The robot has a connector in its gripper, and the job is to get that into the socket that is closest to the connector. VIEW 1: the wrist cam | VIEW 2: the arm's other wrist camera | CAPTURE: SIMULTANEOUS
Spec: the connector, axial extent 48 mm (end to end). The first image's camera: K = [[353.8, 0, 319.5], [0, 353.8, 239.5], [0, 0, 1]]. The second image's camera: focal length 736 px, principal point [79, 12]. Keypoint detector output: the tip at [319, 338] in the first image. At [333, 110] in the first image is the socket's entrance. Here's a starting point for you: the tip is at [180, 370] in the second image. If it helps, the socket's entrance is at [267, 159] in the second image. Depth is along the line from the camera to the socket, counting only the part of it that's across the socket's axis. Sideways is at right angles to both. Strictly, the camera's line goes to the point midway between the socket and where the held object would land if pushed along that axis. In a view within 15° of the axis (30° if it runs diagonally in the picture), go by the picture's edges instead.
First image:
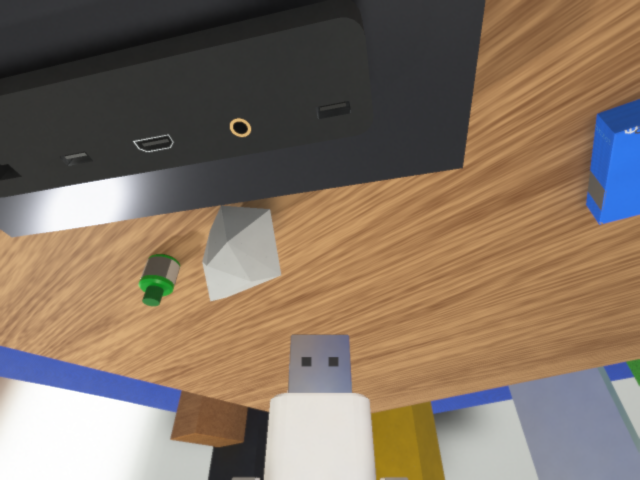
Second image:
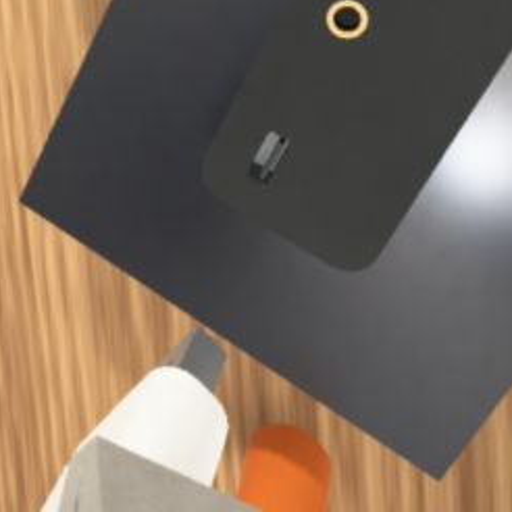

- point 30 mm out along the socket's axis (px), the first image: [335, 162]
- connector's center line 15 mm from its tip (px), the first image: [319, 416]
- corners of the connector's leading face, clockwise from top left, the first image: [290, 334], [349, 334], [347, 342], [292, 342]
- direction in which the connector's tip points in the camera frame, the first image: [0.00, -0.78, 0.63]
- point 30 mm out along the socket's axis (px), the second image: [243, 209]
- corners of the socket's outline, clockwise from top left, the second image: [270, 130], [290, 142], [264, 188], [244, 176]
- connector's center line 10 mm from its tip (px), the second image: [155, 427]
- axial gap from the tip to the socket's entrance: 87.9 mm
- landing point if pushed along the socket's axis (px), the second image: [282, 145]
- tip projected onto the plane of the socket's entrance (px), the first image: [319, 109]
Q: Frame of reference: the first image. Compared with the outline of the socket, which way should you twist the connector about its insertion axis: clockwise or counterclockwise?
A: Twist it counterclockwise.
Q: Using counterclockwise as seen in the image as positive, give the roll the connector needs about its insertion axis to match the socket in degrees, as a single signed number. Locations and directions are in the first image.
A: 12
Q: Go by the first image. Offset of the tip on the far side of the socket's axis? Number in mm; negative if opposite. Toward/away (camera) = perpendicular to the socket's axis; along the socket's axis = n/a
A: -0.5
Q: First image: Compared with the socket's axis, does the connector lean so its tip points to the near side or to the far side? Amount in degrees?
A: 0°
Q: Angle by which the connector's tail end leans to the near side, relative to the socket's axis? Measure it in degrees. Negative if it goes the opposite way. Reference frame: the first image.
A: 0
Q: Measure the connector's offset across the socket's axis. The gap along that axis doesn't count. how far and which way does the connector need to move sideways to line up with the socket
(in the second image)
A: 1.6 mm left
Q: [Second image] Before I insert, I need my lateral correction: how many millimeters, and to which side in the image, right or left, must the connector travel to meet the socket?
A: 1.6 mm, left
